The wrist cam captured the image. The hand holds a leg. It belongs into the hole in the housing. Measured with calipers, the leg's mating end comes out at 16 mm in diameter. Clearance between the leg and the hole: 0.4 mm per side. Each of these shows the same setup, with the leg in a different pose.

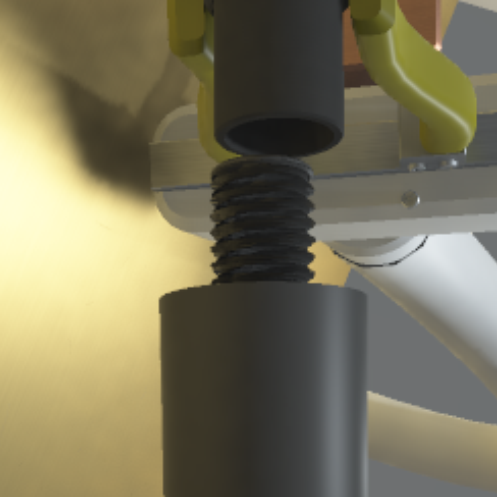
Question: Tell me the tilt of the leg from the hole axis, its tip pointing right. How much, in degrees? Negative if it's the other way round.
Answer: 0
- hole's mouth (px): [279, 138]
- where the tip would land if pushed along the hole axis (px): [261, 135]

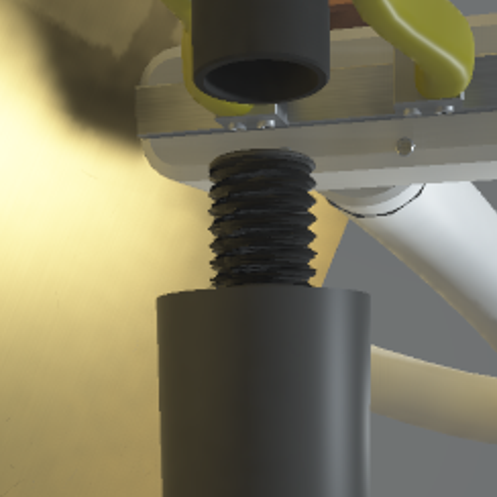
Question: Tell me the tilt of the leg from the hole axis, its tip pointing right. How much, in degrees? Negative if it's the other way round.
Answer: 0
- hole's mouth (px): [261, 82]
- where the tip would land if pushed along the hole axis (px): [261, 82]

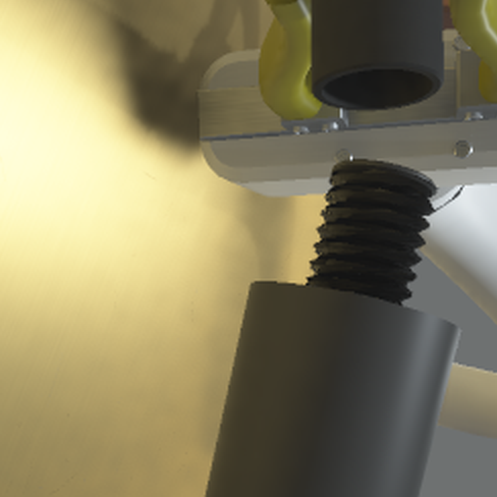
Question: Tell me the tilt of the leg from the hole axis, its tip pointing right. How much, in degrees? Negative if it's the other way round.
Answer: 14
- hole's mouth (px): [376, 90]
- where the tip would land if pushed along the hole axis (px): [383, 75]

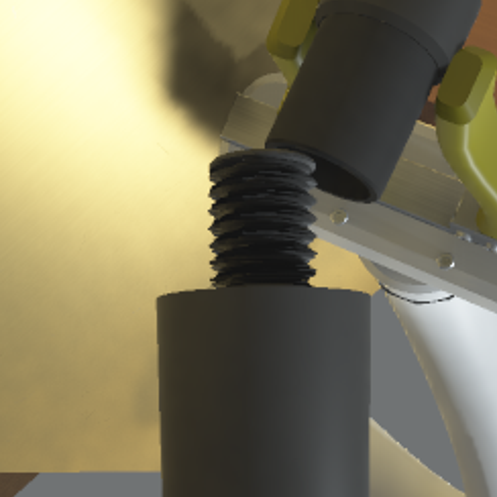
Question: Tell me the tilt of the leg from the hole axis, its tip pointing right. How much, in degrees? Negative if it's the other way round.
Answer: -26
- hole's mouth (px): [321, 173]
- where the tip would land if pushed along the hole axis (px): [275, 135]

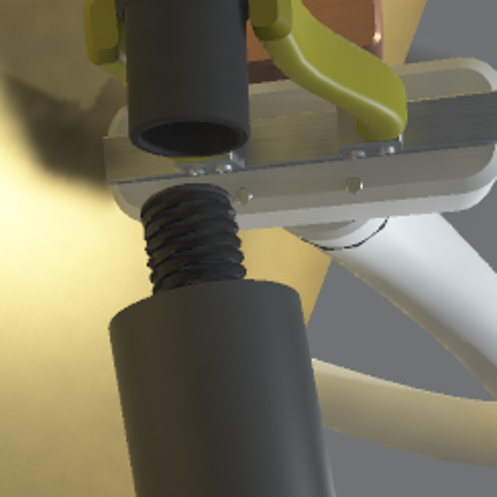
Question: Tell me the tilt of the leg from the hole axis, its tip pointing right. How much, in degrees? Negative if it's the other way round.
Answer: -7
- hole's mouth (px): [190, 139]
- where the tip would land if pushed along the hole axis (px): [183, 142]

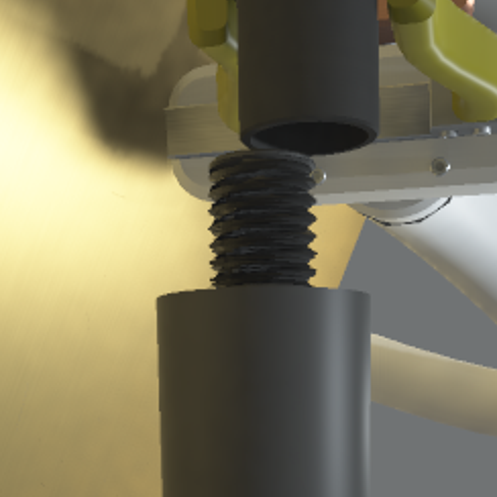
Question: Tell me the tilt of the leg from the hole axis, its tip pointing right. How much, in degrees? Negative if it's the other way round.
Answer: 0
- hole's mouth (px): [309, 139]
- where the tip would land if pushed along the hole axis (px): [261, 144]

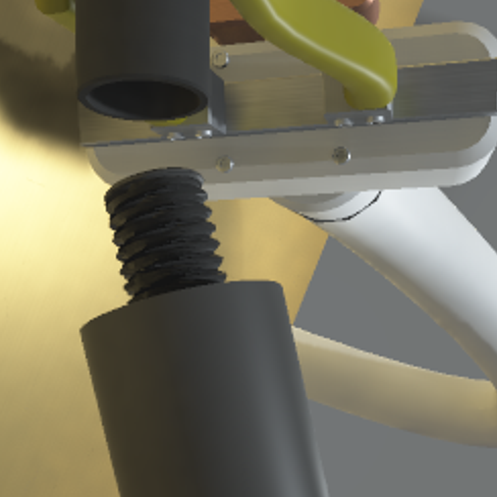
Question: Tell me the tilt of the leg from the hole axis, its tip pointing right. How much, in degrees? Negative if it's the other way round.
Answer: -12
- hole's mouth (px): [144, 101]
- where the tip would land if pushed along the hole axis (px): [152, 106]
